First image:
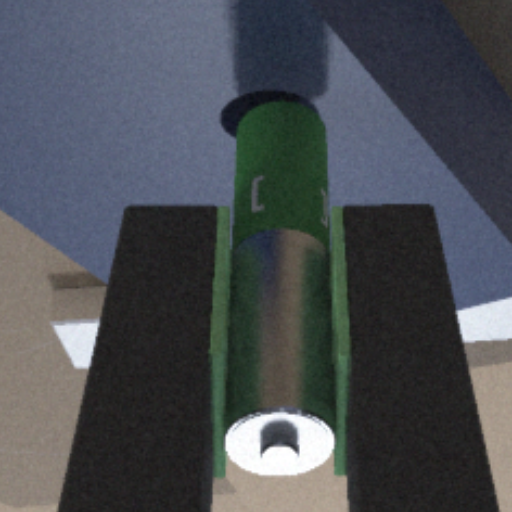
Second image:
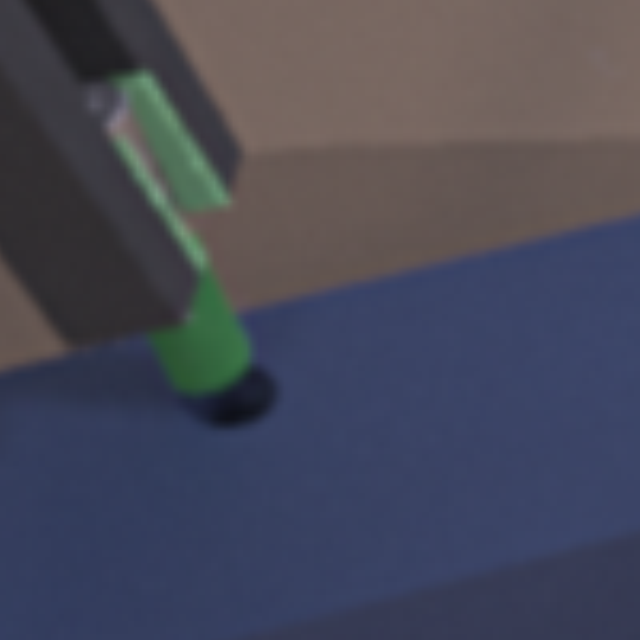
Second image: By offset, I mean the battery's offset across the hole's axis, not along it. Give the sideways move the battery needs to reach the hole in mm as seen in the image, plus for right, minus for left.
+2 mm

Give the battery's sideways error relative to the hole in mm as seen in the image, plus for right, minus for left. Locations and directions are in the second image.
-2 mm

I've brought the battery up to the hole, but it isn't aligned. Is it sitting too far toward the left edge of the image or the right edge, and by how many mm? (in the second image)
The left edge, 2 mm

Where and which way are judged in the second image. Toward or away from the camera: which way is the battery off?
Away from the camera

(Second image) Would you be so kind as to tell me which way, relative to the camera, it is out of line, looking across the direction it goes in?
Away from the camera

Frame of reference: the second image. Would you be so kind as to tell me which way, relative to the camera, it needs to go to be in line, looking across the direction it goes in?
Toward the camera

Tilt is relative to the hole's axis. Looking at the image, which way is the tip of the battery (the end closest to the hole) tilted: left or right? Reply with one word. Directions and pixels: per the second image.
right
